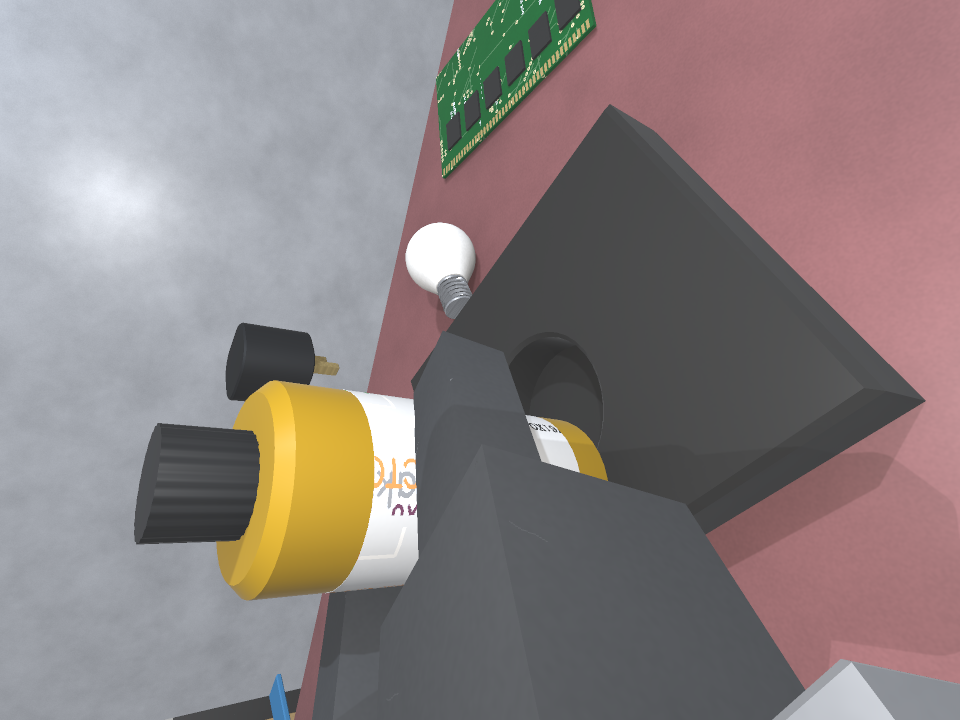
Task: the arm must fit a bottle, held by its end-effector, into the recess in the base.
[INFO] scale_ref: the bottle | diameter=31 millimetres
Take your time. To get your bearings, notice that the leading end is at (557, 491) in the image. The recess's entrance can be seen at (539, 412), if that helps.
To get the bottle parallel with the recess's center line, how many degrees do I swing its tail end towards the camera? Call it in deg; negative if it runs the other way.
-1.7
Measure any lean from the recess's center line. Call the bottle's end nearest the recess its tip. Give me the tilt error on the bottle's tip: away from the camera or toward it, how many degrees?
Away from the camera, 1.7°
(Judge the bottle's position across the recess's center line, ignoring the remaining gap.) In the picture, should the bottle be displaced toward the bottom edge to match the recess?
No
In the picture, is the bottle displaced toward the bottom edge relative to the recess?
Yes
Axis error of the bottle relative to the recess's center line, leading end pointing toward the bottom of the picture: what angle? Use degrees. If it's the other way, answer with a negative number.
+2.1
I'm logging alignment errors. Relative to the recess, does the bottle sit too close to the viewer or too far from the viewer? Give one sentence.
It sits too close to the viewer.
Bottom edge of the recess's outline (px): (538, 492)
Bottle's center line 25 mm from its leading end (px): (466, 489)
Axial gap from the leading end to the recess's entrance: 11 mm
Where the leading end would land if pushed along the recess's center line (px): (590, 491)
